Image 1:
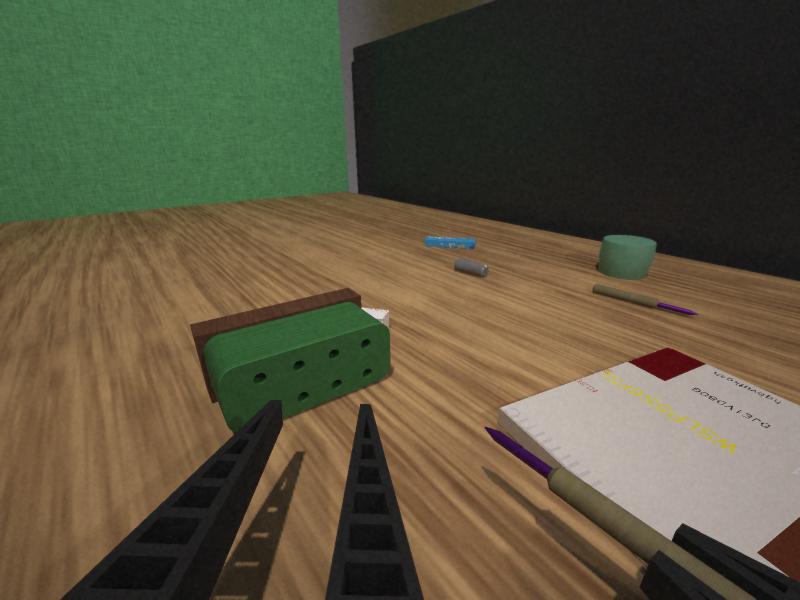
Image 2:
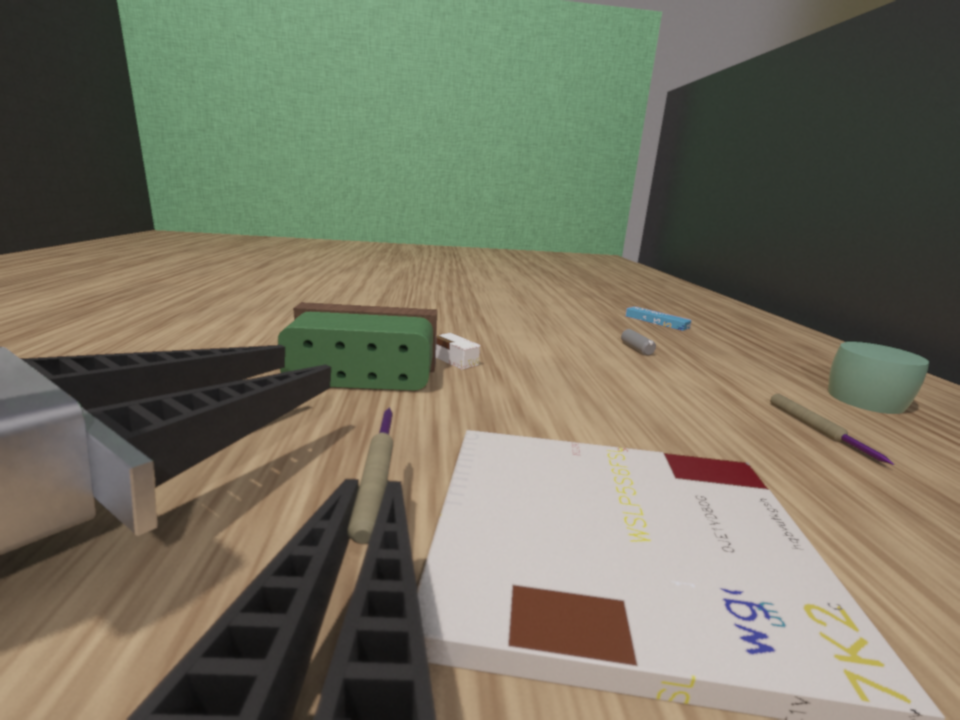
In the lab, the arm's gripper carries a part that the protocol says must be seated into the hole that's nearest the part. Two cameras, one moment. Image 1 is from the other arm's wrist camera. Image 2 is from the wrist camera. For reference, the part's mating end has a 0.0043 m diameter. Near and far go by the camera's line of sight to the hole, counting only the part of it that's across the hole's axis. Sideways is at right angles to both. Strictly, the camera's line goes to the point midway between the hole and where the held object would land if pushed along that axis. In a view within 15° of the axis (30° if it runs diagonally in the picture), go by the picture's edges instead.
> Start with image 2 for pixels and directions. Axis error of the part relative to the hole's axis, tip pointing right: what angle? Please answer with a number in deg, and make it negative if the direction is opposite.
-3

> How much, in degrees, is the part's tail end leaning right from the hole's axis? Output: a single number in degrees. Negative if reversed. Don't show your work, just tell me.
3

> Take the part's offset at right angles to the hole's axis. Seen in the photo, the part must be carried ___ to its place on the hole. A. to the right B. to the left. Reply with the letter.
B

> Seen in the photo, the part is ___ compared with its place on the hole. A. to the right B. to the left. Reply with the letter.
A

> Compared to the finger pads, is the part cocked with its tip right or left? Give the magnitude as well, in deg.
4° left

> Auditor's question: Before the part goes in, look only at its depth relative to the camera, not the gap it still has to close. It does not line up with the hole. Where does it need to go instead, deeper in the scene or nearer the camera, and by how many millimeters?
Deeper in the scene, 3.3 mm

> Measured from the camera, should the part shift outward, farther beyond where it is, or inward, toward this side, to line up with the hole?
Outward
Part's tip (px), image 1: (484, 427)
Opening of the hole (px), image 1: (365, 344)
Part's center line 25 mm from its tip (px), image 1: (539, 466)
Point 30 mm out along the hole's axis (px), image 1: (395, 368)
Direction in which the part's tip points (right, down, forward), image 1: [-0.61, -0.32, 0.72]
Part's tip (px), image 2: (389, 407)
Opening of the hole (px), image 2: (403, 348)
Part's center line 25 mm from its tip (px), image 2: (383, 435)
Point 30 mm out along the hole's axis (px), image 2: (397, 366)
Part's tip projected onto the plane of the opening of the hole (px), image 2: (409, 345)
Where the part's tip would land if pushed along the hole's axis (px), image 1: (371, 338)
